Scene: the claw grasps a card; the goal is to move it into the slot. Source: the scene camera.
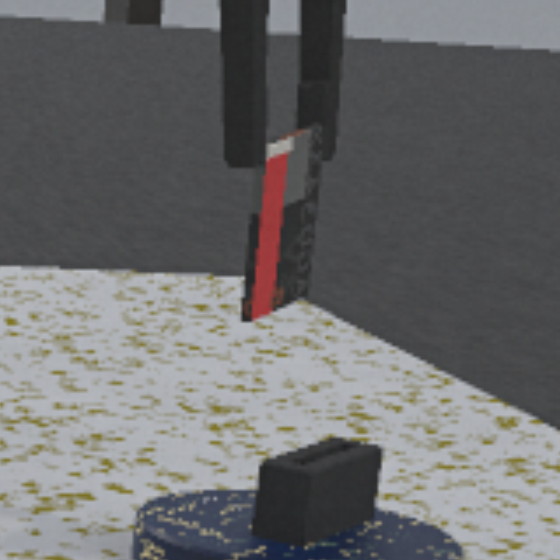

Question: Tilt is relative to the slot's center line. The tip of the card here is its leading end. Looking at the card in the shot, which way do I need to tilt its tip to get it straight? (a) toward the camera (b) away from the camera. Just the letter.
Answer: a
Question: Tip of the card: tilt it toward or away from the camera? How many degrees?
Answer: Toward, 5°
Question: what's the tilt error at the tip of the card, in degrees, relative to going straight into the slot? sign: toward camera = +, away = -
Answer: -5°
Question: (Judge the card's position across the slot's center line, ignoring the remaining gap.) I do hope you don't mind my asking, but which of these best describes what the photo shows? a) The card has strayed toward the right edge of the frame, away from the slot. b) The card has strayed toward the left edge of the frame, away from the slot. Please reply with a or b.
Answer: b
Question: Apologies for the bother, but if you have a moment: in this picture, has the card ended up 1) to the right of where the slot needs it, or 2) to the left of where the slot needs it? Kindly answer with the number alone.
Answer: 2
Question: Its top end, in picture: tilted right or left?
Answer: left
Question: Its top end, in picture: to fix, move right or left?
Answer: right
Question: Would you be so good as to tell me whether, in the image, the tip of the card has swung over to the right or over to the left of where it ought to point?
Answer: It has swung 2° over to the right.
